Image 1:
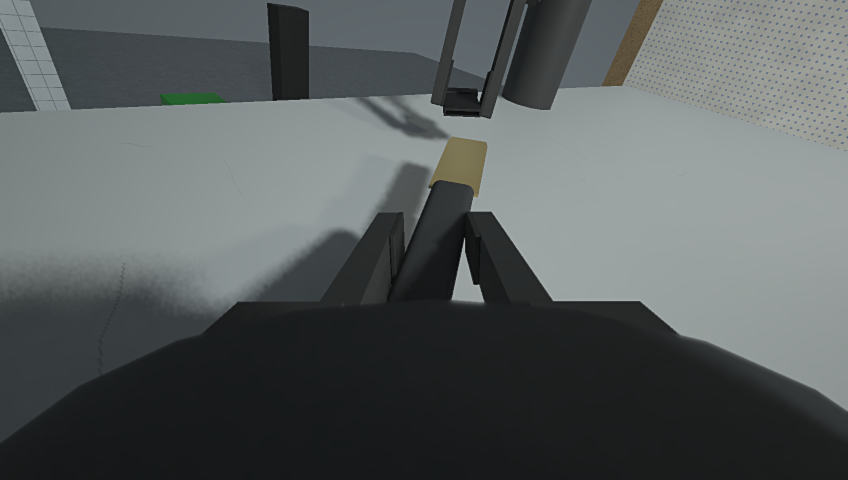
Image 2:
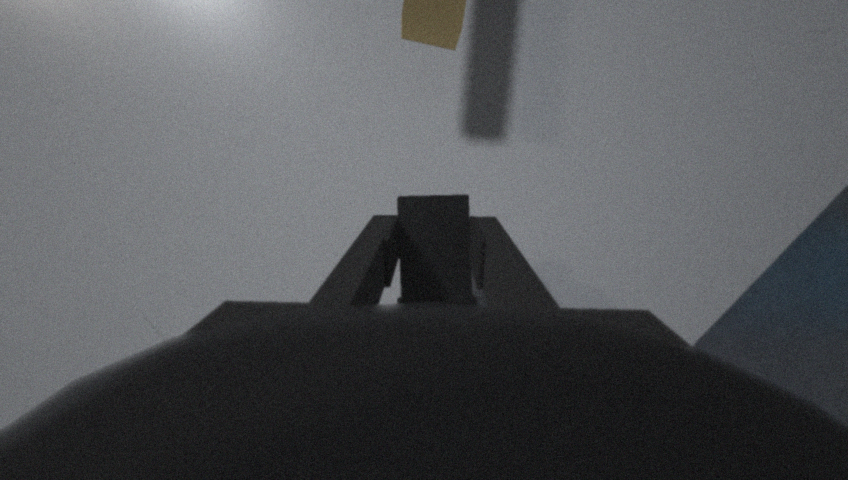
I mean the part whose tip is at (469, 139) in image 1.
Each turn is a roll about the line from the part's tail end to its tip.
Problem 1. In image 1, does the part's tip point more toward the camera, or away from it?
Away
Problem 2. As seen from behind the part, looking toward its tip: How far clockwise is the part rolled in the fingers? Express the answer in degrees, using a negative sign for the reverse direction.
6.2
